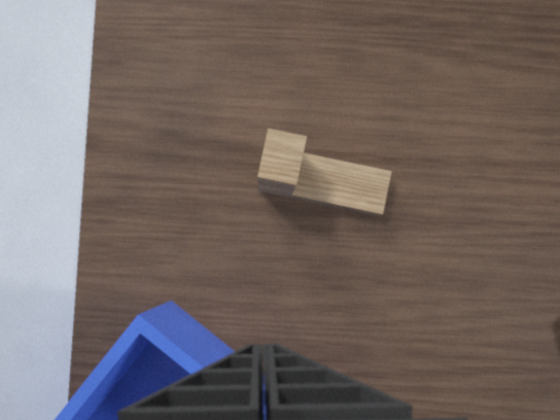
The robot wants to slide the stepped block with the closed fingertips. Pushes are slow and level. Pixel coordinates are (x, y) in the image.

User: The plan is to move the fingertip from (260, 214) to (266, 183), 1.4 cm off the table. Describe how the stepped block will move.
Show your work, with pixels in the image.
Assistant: In the image, it goes mostly up.
The center of mass is at (304, 173).
The push's line passes left of the center of mass.
Pushing up, left of the center of mass, turns it clockwise.
Answer: It slides, and turns clockwise by about 10° (seen from above).
